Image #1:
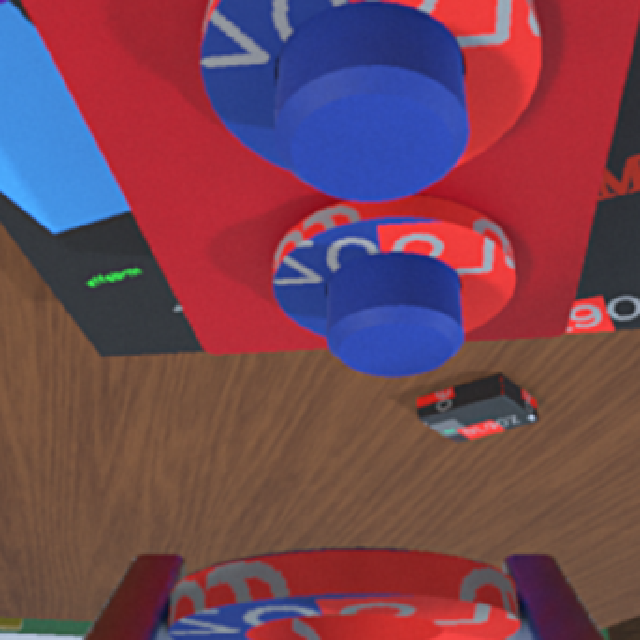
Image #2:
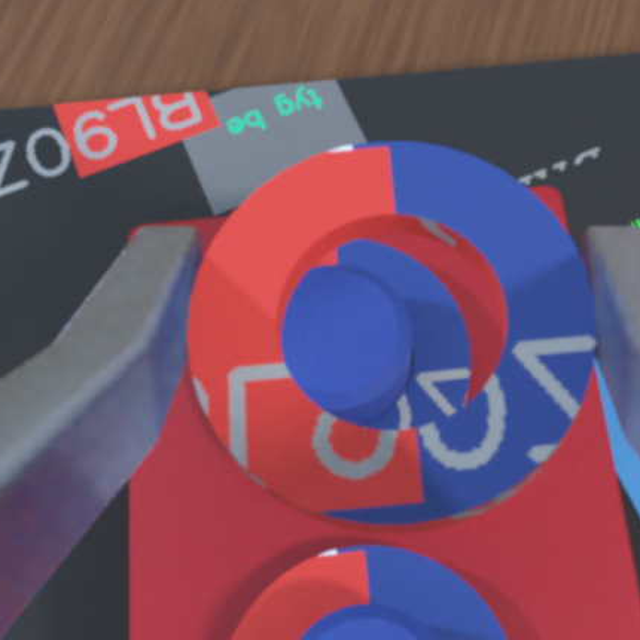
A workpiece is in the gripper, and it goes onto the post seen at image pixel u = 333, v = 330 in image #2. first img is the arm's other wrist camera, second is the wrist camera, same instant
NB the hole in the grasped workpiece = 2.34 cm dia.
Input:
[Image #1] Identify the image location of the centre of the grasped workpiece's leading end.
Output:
[343, 594]
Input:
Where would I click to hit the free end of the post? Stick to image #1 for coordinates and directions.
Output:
[395, 351]
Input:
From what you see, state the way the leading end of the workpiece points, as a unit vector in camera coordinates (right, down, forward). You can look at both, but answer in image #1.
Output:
[-0.02, -0.85, 0.53]
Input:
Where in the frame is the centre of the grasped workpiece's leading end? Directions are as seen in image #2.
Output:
[392, 333]
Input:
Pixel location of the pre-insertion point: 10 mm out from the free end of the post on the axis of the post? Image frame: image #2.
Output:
[330, 304]
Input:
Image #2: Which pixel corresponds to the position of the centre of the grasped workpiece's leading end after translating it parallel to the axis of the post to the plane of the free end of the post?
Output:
[392, 442]
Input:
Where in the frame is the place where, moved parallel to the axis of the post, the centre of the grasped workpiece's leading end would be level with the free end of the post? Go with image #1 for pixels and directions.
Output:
[344, 298]
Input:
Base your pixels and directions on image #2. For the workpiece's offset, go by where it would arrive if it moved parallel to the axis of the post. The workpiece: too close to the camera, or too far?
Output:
Too close
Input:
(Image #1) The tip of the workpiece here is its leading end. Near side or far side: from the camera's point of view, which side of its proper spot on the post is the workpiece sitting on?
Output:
Near side
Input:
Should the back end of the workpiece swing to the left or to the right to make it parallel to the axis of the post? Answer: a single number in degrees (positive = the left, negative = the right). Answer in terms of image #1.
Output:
+1.2
